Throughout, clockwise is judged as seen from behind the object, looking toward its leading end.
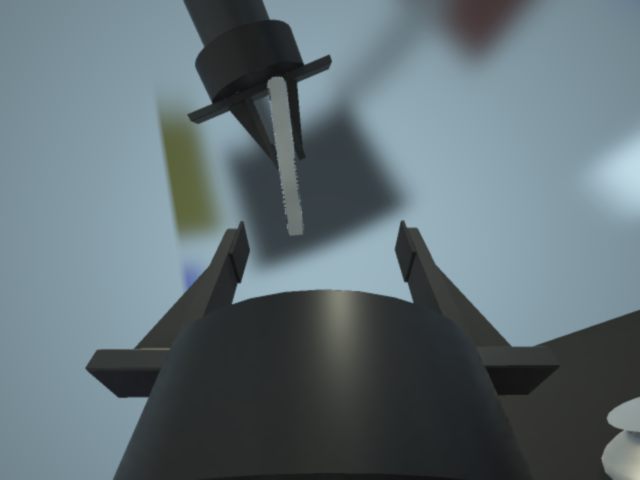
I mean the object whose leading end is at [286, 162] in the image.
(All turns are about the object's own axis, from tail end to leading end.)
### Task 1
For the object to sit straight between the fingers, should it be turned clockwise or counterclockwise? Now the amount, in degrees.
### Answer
clockwise, 16°

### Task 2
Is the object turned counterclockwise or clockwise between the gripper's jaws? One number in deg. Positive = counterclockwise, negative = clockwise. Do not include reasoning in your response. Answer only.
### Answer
16
